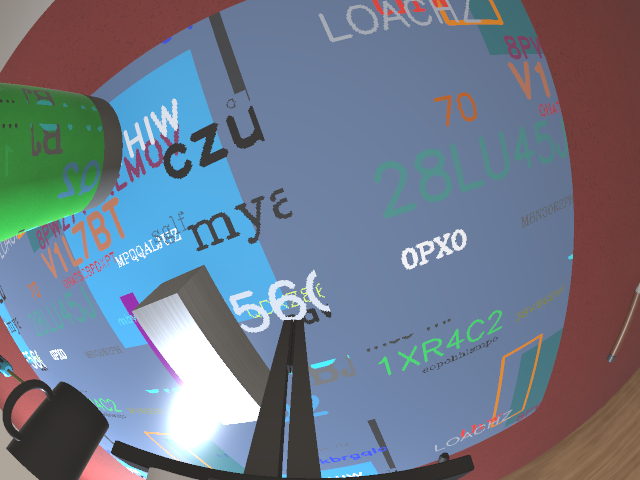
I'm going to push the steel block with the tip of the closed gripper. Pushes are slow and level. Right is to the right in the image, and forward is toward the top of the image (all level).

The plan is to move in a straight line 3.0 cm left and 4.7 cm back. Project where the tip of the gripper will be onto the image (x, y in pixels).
(247, 385)

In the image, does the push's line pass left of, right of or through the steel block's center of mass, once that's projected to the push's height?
Right of it

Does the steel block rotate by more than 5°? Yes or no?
Yes
